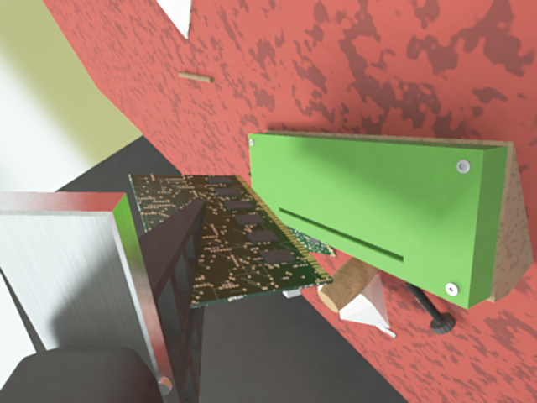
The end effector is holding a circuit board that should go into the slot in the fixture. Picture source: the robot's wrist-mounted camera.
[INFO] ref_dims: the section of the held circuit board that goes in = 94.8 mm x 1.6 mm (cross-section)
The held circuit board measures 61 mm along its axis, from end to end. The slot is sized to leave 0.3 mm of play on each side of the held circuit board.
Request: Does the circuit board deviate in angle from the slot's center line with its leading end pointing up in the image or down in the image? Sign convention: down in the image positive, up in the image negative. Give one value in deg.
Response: 7.9
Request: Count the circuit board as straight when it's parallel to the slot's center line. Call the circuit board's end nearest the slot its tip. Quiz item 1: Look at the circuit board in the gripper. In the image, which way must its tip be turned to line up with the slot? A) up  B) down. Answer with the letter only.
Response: A
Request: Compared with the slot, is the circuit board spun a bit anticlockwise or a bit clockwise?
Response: clockwise
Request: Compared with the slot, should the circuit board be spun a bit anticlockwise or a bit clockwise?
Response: anticlockwise
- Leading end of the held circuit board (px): (277, 217)
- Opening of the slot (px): (327, 228)
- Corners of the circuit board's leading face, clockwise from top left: (242, 176), (330, 275), (329, 279), (241, 179)
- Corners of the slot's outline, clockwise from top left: (280, 208), (399, 255), (398, 260), (280, 211)
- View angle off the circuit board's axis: 60.2°
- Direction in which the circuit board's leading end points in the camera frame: [0.88, -0.02, 0.48]
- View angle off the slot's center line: 53.5°
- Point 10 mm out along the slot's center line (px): (311, 232)
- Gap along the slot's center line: 28.1 mm
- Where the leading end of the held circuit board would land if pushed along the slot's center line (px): (323, 207)
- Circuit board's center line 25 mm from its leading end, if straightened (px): (229, 228)
